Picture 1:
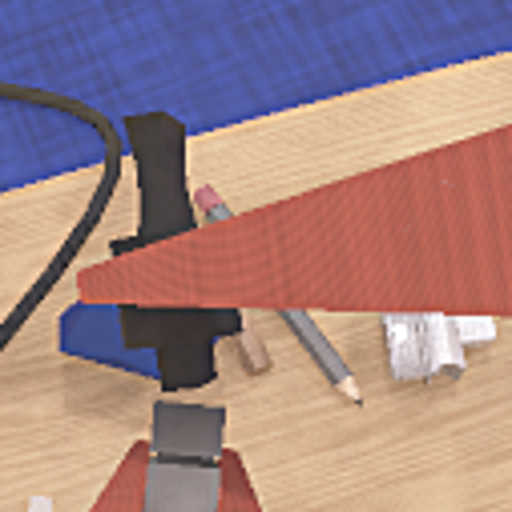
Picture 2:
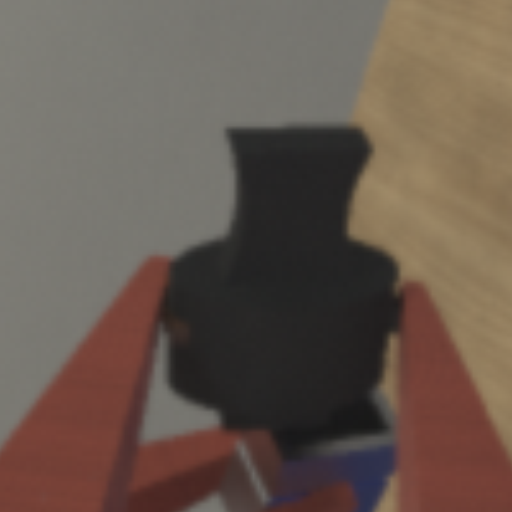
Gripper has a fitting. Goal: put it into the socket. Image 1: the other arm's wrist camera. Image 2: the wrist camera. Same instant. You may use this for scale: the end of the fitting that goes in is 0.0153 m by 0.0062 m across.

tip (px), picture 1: (190, 385)
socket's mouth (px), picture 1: (190, 403)
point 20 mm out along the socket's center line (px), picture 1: (201, 288)
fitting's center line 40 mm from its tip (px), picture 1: (158, 143)
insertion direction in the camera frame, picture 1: [-0.10, 0.99, -0.07]
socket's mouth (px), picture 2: (332, 420)
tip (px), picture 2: (271, 416)
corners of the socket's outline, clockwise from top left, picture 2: (275, 410), (370, 396), (388, 430), (292, 445)
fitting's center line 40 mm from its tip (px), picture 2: (296, 165)
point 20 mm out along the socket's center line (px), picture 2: (373, 326)
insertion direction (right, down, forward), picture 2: [-0.27, 0.76, 0.59]
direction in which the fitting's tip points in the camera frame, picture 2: [-0.09, 0.88, 0.47]
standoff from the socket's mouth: 2.9 mm
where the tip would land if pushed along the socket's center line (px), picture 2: (266, 429)
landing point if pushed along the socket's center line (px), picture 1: (188, 403)
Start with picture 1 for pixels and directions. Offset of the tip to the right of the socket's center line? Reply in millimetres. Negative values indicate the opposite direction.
-0.3
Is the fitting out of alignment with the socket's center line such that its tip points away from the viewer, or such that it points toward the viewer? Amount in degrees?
away, 5 degrees
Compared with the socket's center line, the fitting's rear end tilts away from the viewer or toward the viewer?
toward
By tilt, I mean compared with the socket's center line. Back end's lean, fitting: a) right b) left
b
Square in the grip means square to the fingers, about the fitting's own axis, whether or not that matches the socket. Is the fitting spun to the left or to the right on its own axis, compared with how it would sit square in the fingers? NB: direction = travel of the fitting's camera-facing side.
right
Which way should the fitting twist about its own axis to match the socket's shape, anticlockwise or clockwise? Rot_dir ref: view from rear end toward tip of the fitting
anticlockwise
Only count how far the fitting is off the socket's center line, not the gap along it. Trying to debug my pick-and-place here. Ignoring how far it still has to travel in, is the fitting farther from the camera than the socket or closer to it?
Closer
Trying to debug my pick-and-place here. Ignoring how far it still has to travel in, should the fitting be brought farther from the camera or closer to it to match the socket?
Farther
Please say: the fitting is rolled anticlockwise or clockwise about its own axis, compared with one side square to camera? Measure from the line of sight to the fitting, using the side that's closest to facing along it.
clockwise
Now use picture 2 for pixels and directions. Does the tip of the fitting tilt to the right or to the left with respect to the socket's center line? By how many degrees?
right, 13 degrees
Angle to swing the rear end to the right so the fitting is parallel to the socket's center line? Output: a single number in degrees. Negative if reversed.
13
